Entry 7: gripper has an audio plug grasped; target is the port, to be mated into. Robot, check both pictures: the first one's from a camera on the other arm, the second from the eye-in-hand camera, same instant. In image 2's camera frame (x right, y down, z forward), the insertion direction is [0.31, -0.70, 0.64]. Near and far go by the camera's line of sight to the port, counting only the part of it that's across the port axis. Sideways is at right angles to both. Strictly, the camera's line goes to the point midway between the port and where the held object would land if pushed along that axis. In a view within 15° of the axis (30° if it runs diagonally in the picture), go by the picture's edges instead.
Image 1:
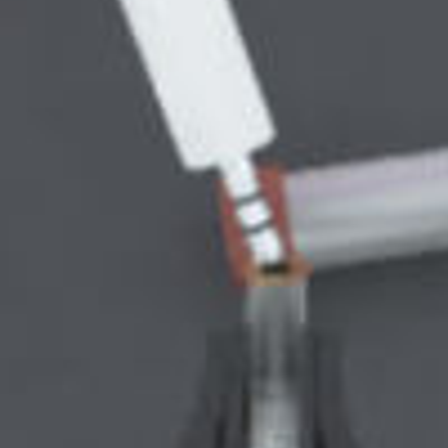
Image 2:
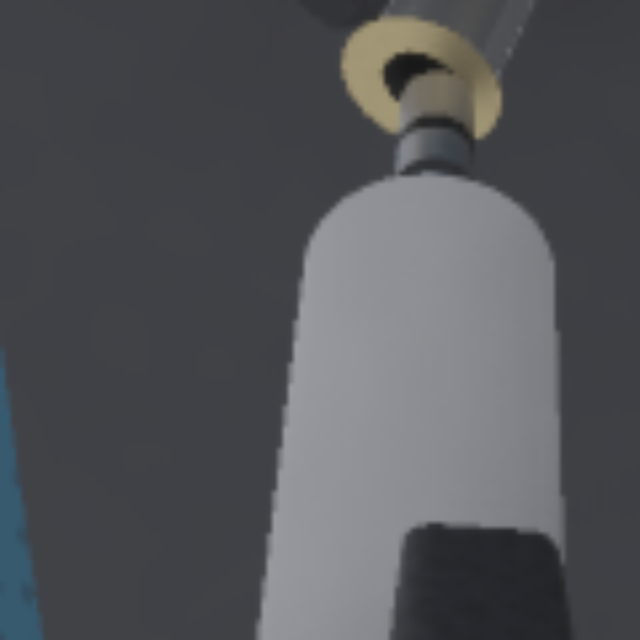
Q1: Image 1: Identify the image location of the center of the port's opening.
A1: [275, 269]

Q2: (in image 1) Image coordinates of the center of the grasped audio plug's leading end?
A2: [271, 261]

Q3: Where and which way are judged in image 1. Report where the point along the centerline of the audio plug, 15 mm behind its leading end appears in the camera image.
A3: [226, 140]

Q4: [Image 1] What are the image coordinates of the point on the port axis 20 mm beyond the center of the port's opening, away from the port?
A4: [274, 102]

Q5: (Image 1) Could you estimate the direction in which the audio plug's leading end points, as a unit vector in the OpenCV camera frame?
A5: [0.33, 0.87, 0.37]

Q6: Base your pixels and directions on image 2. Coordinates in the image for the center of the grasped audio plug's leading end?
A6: [437, 97]

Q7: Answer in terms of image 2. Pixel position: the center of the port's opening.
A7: [421, 83]

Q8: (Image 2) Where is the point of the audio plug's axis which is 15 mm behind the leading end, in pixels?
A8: [428, 291]

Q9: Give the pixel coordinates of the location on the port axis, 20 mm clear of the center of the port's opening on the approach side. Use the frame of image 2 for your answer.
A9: [260, 393]

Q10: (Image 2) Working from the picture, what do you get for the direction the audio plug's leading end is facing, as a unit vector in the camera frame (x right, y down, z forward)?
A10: [0.01, -0.61, 0.80]

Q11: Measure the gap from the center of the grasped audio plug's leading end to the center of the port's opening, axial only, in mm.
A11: 0.6

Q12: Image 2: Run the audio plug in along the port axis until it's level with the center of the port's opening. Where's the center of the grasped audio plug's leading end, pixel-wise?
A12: [441, 89]

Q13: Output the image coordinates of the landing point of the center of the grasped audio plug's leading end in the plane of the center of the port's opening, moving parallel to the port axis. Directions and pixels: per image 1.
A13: [271, 265]

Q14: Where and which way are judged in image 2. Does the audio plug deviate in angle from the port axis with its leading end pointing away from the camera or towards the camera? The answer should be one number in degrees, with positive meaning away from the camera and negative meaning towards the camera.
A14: +16

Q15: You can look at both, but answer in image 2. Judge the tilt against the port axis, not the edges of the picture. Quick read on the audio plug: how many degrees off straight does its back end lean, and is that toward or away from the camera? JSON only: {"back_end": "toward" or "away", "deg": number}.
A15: {"back_end": "toward", "deg": 16}

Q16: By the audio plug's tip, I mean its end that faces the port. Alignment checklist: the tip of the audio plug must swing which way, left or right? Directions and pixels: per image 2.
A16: right

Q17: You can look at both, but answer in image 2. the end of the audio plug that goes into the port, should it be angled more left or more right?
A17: right

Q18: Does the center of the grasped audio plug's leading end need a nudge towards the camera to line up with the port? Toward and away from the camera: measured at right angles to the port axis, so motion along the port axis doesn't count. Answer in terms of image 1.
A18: Yes
